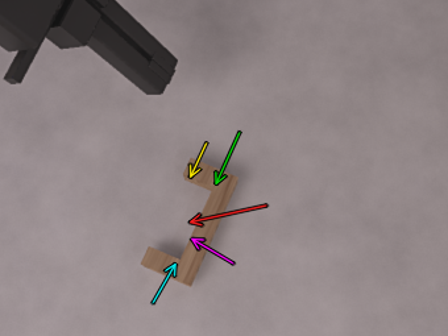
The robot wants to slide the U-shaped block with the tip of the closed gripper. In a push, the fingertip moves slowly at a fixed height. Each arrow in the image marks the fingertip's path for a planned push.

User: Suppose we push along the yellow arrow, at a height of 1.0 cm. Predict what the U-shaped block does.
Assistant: It slides, and turns counterclockwise by about 10° (seen from above).
